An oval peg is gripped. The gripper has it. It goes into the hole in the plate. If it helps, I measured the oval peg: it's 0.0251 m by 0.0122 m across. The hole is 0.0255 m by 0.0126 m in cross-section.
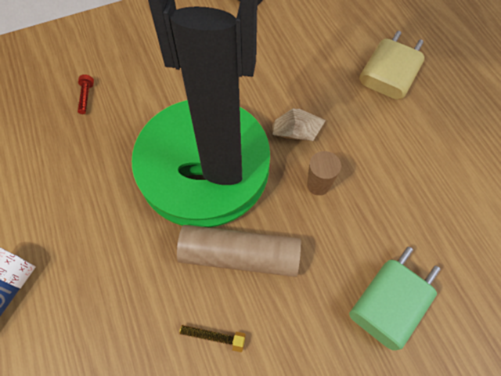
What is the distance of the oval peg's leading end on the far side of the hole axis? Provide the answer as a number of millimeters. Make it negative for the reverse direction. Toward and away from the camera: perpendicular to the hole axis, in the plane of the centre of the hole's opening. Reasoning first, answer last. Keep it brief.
Bottom at (222, 176), hole at (197, 171)
Gap along the axis ≈ 5.0 mm
Pushed straight in, it lands at (223, 179)
Its miss has a component of 13.7 px toward the camera
Scale that way ≈ 1.39 px/mm
Offset = 13.7 / 1.39 = 9.9 mm
Answer: -9.9
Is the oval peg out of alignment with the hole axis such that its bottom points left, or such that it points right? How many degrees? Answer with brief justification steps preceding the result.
Bottom at (222, 176)
50 mm back along its center line: (216, 129)
If it were straight, that would be at (216, 132)
The difference has a component of 1.4 px right
At about 1.94 px/mm, that's 1.4 / 1.94 = 0.7 mm
Its top leans asin(0.7 / 50) = 1° that way, so its bottom points left
Answer: Left, 1°
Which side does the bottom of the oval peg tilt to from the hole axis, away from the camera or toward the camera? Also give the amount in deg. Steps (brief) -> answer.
Bottom at (222, 176)
50 mm back along its center line: (216, 129)
If it were straight, that would be at (216, 132)
The difference has a component of 3.0 px away from the camera
At about 1.64 px/mm, that's 3.0 / 1.64 = 1.8 mm
Its top leans asin(1.8 / 50) = 2° that way, so its bottom points toward the camera
Answer: Toward, 2°
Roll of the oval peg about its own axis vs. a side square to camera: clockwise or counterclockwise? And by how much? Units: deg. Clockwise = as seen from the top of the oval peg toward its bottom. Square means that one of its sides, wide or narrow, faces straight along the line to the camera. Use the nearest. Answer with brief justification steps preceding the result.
Across its bottom, its midline runs from (203, 173) to (242, 179)
Square to the camera, that would run from (203, 178) to (242, 174)
So it's rolled about 16° clockwise
Answer: Clockwise, 16°
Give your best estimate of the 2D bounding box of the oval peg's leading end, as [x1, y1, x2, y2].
[202, 167, 242, 185]
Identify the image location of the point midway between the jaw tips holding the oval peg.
(210, 65)
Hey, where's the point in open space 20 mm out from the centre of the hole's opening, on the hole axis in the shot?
(193, 155)
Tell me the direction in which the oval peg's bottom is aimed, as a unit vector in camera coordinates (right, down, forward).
[0.00, 0.46, 0.89]
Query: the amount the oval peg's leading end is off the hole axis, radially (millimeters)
18.1 mm
